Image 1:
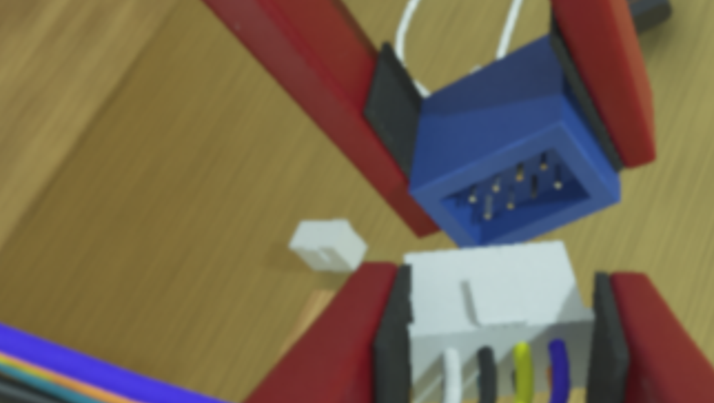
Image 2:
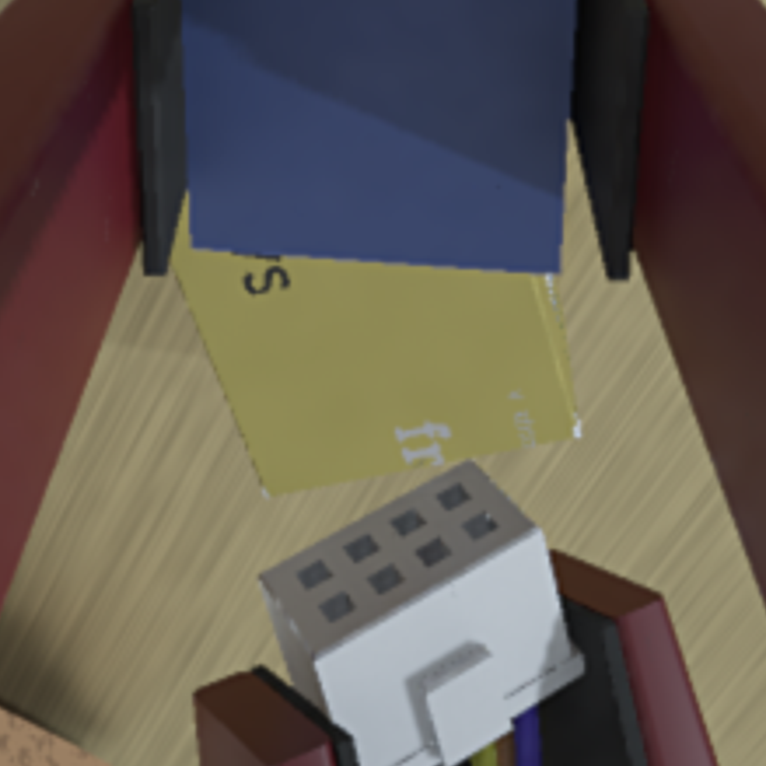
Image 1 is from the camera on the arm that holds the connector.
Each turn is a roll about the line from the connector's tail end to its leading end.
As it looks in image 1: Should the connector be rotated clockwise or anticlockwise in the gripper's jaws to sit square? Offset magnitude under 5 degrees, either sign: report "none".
none
